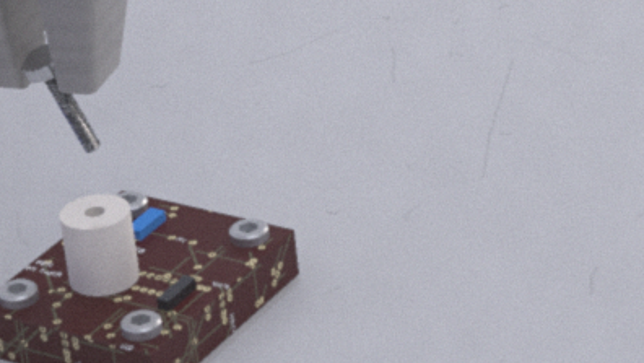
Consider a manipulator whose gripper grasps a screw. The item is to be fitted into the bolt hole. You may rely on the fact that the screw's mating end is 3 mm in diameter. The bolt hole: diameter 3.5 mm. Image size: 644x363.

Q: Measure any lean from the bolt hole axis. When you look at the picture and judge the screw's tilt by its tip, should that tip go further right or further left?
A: The tip should go further left.
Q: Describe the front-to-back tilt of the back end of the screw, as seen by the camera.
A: Leaning toward the camera
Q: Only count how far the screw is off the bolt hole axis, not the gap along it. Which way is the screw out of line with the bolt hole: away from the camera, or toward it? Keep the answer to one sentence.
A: It is out of line toward the camera.
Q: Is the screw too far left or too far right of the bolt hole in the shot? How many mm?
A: Right, 1 mm
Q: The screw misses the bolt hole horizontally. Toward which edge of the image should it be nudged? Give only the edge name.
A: left
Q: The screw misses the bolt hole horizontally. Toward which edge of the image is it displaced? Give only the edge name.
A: right
